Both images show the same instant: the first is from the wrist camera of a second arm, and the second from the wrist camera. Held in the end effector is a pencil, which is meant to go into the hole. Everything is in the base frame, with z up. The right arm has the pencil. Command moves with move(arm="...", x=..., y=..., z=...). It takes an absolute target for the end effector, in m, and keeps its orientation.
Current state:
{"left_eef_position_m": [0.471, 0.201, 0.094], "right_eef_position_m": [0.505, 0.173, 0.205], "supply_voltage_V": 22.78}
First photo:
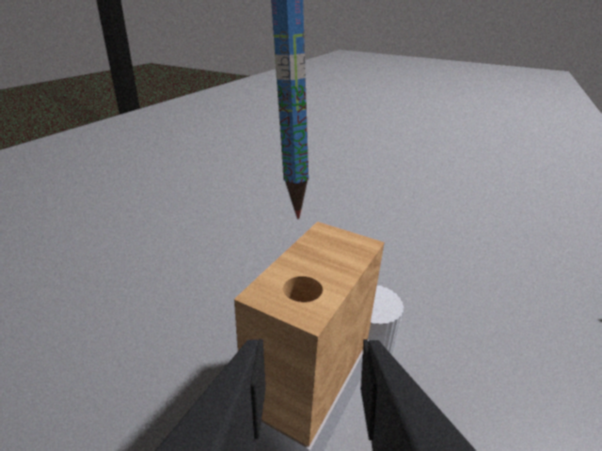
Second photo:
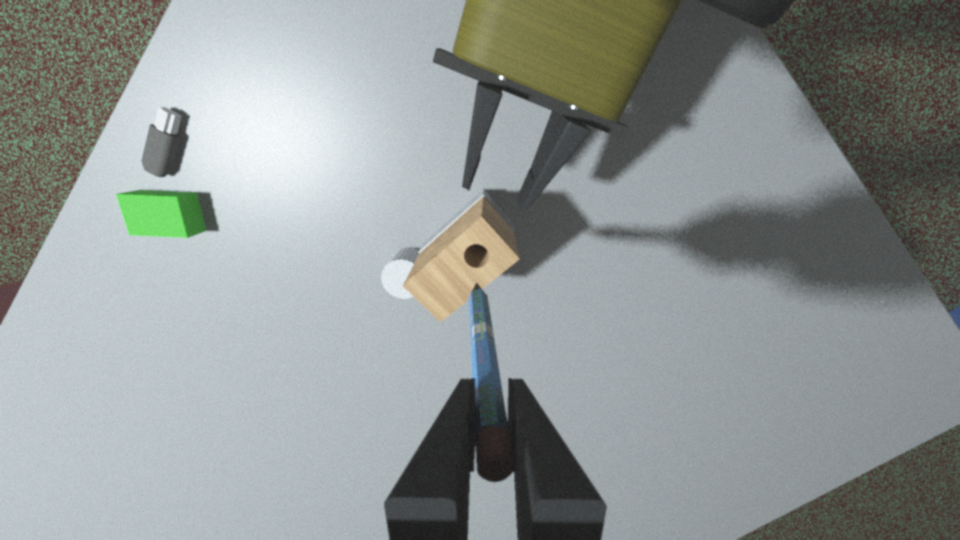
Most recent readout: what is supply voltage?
22.78 V
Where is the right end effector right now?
[0.505, 0.173, 0.205]
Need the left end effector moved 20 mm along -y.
move(arm="left", x=0.471, y=0.181, z=0.094)
